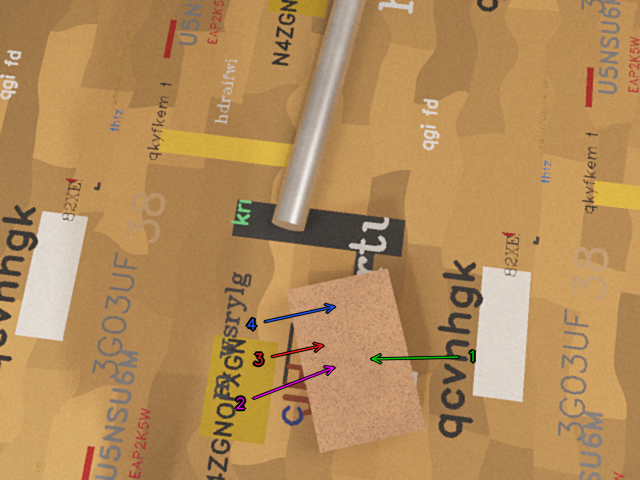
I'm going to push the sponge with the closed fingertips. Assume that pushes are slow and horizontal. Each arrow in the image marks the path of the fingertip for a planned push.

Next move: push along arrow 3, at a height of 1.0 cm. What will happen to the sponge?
It slides, and turns clockwise by about 10° (seen from above).
